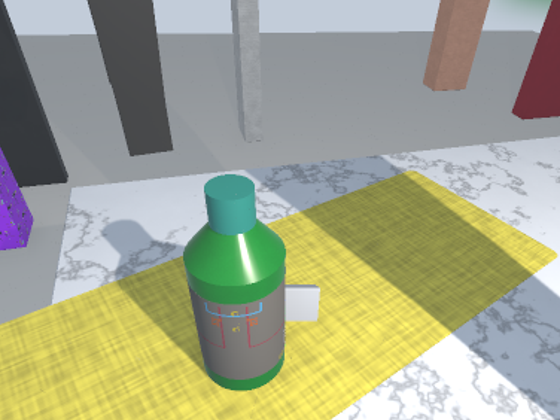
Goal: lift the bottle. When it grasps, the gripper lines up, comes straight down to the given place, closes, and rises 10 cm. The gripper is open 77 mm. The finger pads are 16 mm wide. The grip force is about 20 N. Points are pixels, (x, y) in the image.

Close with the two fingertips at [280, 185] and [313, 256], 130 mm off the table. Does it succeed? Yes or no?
No
